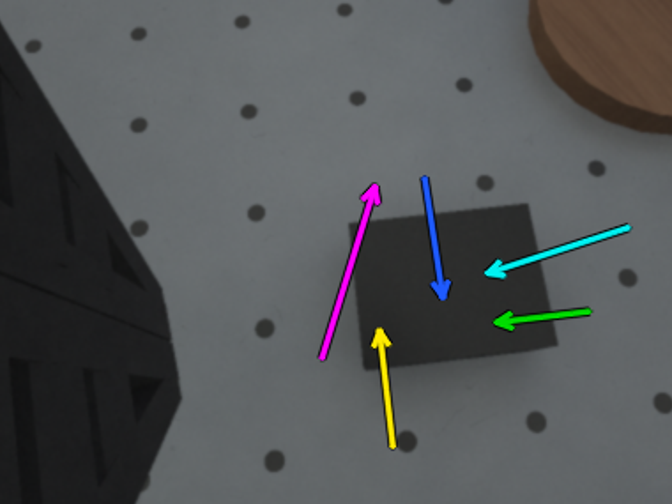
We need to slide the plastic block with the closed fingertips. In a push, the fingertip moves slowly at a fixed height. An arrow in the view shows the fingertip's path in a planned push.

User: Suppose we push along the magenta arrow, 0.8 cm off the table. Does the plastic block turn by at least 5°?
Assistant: Yes.
